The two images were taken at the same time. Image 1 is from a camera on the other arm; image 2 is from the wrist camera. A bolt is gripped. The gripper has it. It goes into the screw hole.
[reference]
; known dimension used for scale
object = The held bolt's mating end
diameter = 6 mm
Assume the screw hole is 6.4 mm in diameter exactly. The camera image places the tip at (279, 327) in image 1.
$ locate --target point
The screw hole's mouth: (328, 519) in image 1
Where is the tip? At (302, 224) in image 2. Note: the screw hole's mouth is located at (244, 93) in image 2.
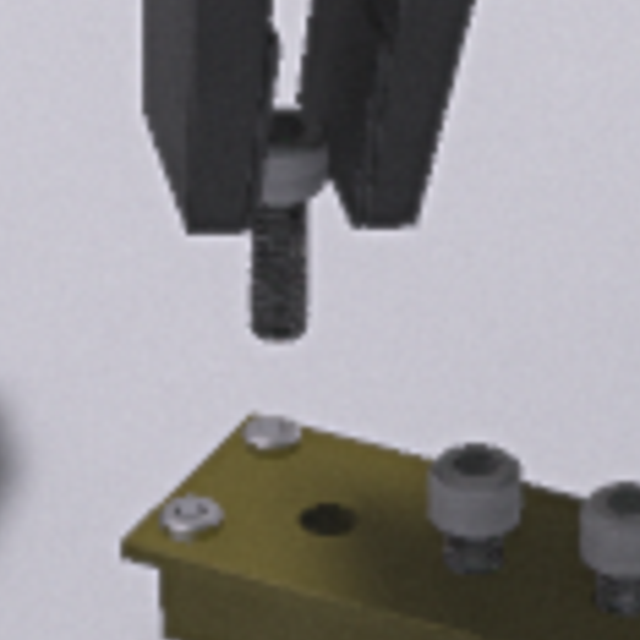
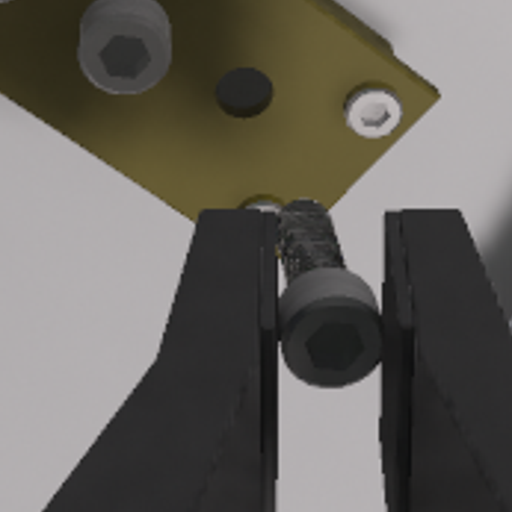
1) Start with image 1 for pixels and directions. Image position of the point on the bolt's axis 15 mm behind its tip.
(279, 204)
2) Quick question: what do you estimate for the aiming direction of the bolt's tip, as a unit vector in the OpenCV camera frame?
[-0.07, 0.78, 0.62]
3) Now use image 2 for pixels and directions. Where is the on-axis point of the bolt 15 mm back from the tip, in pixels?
(322, 297)
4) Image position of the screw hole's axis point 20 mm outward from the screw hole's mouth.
(256, 189)
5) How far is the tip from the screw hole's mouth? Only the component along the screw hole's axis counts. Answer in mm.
22 mm
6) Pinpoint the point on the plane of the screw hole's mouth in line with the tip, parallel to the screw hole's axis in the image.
(284, 117)
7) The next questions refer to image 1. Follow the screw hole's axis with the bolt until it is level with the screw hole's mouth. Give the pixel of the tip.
(279, 509)
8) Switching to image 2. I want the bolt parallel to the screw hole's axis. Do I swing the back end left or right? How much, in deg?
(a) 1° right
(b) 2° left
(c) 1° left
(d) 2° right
b
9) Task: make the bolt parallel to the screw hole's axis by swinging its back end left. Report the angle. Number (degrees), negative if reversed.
2
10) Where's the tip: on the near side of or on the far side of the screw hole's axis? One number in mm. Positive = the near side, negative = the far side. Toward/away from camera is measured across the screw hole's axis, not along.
-4
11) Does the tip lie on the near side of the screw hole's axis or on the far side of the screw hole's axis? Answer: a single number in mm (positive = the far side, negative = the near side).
4
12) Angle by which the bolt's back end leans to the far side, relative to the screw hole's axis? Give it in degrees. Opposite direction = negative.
-6
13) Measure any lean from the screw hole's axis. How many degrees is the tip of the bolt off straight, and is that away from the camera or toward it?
6°, away from the camera
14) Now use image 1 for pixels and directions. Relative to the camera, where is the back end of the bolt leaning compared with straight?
Toward the camera
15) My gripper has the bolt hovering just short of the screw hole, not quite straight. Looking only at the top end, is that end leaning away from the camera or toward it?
Toward the camera.
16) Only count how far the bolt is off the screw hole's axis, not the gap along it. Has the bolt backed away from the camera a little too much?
Yes
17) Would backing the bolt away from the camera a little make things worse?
Yes
